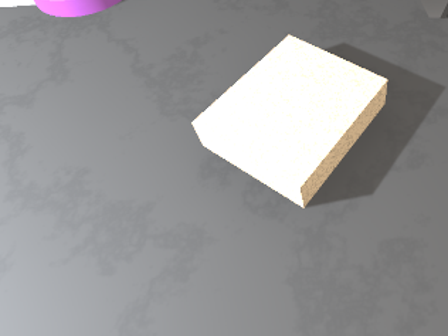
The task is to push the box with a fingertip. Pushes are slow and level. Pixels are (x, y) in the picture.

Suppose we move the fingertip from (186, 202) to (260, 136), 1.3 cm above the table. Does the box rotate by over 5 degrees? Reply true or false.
false
